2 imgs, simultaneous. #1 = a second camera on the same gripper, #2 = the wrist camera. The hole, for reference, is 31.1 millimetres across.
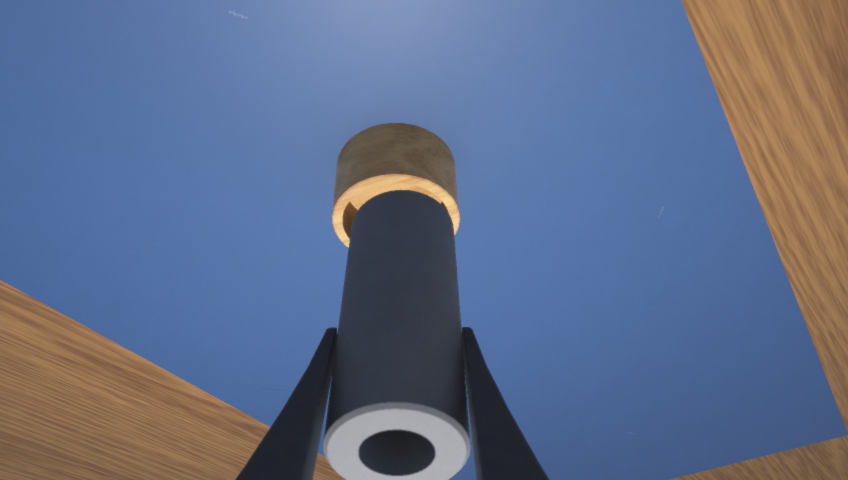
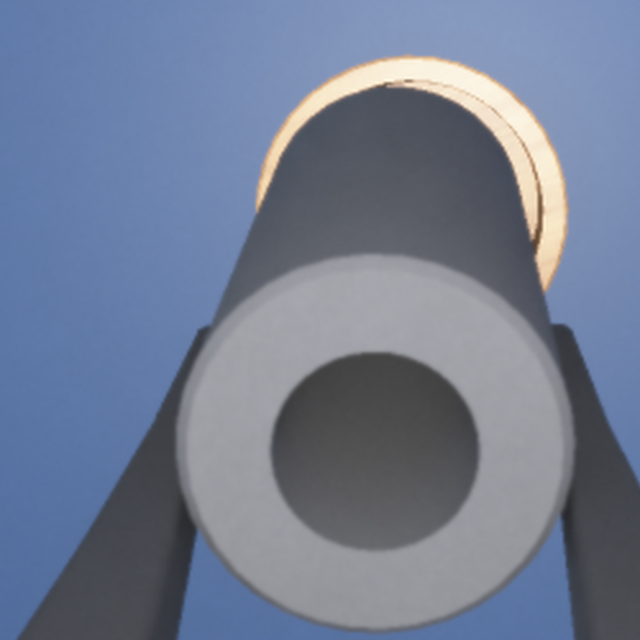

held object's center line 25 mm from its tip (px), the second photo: (389, 271)
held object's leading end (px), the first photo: (402, 232)
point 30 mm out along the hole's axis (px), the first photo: (396, 306)
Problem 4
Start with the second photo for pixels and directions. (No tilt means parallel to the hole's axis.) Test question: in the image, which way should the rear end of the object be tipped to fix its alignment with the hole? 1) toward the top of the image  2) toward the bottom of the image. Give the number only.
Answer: 1
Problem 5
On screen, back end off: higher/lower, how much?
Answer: Lower, 10°
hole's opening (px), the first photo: (396, 222)
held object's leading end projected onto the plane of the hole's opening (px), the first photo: (402, 223)
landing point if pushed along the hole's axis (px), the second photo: (396, 209)
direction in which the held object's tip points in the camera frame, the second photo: [-0.01, -0.18, 0.98]
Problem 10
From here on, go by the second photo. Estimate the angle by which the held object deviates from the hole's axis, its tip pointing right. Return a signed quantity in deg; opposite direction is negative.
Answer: -1
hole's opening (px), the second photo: (411, 212)
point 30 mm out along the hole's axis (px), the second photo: (402, 230)
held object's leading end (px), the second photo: (394, 211)
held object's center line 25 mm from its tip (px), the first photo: (401, 291)
